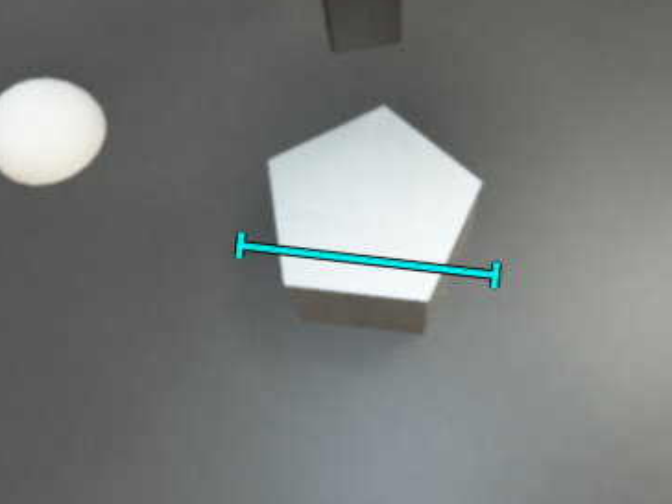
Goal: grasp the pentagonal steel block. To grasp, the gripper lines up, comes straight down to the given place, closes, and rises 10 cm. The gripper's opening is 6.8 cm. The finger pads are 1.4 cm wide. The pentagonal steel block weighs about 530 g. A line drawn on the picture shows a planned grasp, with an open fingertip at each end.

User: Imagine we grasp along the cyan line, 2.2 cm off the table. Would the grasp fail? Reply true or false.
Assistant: false
